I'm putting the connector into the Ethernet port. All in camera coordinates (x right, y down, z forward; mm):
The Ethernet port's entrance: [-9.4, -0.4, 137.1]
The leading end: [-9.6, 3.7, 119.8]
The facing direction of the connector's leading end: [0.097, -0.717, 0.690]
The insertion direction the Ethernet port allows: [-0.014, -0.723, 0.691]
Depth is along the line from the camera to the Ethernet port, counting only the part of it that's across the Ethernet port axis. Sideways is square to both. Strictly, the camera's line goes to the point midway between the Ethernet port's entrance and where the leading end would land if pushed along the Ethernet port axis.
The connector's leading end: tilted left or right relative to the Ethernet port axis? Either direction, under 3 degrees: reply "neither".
right

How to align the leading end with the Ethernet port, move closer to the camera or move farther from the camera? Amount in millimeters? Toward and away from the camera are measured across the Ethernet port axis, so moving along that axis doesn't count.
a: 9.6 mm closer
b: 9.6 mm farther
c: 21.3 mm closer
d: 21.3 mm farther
b

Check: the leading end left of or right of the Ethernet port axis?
left
